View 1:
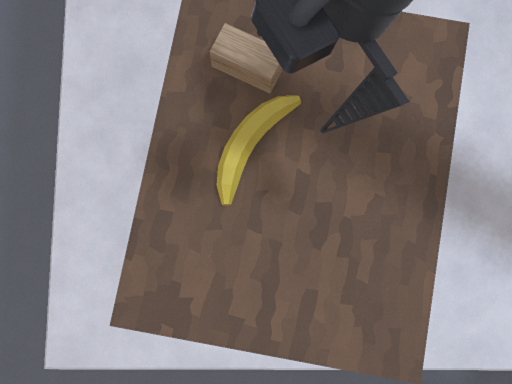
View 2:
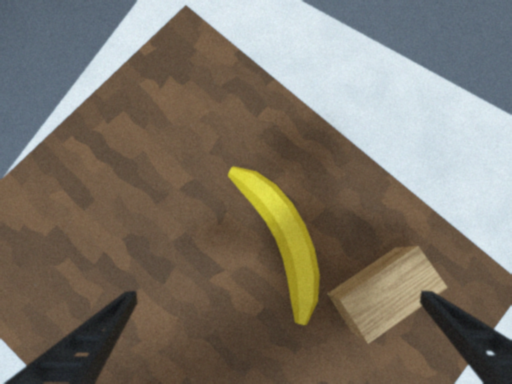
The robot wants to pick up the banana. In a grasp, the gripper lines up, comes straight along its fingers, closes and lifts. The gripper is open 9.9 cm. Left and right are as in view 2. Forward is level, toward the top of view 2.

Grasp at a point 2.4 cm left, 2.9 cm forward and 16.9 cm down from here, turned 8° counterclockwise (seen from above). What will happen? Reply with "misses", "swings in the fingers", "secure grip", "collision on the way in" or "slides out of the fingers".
collision on the way in
